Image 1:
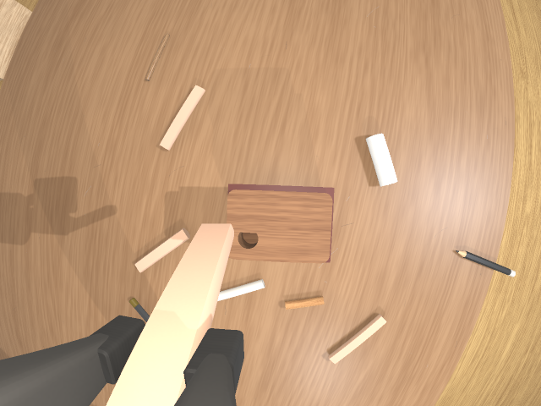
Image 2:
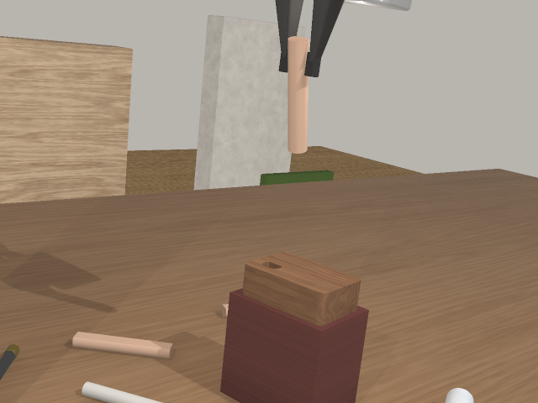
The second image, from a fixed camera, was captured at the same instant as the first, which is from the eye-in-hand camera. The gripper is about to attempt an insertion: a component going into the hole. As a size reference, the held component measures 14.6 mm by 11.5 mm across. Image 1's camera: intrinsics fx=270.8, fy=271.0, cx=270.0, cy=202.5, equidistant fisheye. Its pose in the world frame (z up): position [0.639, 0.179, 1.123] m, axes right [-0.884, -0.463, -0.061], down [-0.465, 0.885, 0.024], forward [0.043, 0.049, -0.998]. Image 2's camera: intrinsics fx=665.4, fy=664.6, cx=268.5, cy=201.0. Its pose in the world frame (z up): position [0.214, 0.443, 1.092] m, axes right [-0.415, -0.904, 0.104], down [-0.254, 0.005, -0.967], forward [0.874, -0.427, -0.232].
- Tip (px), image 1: (216, 232)
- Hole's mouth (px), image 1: (248, 238)
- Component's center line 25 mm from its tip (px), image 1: (204, 263)
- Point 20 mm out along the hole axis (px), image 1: (243, 243)
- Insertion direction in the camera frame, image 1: [0.06, -0.02, 1.00]
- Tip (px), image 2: (297, 149)
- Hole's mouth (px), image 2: (272, 265)
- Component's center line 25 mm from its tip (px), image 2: (297, 119)
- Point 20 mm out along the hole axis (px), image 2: (274, 240)
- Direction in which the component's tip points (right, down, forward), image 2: [0.01, 0.88, 0.48]
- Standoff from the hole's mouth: 89.8 mm
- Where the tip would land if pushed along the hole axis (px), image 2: (284, 261)
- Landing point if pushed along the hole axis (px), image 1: (247, 216)

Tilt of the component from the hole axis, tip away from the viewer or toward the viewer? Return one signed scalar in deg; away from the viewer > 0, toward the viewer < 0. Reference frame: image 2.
16

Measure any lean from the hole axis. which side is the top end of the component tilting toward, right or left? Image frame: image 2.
left

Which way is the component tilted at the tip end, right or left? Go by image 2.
Right

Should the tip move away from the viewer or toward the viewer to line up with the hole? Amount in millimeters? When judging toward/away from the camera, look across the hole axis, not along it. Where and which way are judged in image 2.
13.3 mm toward

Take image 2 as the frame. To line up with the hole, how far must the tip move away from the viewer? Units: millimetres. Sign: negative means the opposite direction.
-13.3

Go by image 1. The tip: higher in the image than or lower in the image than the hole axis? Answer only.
Higher

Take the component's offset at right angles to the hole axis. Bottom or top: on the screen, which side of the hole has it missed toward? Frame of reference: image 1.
top
